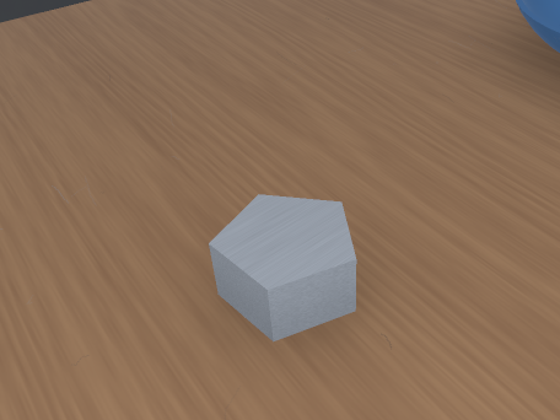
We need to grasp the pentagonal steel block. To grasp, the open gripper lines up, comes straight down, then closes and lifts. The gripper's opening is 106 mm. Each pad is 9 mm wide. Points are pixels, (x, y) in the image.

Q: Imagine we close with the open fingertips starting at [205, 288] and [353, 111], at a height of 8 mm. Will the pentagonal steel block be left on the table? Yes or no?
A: Yes
